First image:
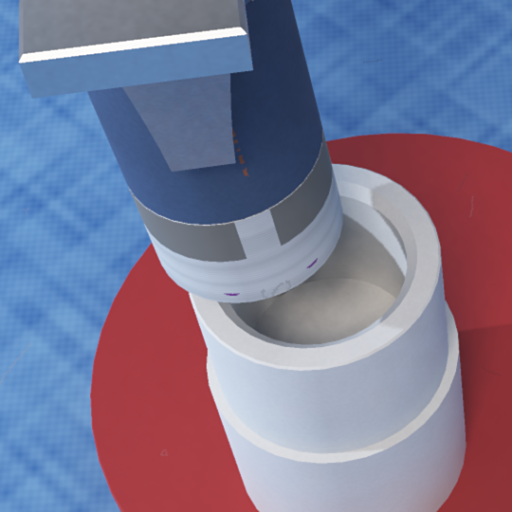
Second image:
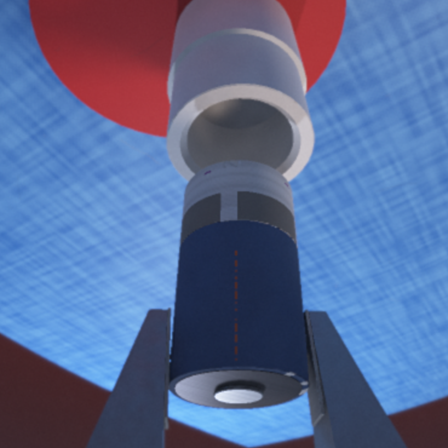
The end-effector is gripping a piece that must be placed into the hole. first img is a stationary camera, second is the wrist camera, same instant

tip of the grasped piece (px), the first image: (249, 226)
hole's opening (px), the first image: (313, 260)
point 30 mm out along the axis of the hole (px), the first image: (291, 154)
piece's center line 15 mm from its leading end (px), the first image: (231, 171)
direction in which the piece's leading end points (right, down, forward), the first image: [0.09, 0.60, 0.80]
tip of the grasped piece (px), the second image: (238, 197)
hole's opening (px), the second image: (240, 146)
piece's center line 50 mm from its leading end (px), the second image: (238, 350)
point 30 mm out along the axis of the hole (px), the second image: (244, 219)
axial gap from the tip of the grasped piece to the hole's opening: 1.27 cm
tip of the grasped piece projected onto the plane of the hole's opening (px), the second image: (236, 168)
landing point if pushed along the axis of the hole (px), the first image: (260, 268)
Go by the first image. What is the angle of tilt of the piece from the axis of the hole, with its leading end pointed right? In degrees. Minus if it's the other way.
2.5
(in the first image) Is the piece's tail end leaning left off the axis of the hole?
yes
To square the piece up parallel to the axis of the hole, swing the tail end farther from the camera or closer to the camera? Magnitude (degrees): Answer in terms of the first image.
closer, 1.6°
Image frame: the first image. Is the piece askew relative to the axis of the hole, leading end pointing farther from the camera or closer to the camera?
closer
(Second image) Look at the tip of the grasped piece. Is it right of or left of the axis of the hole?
left
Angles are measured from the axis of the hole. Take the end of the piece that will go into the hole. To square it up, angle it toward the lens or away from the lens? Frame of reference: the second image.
Away from the lens
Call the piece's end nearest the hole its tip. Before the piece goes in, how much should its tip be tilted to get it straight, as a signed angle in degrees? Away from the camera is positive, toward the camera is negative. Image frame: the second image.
+2.4°
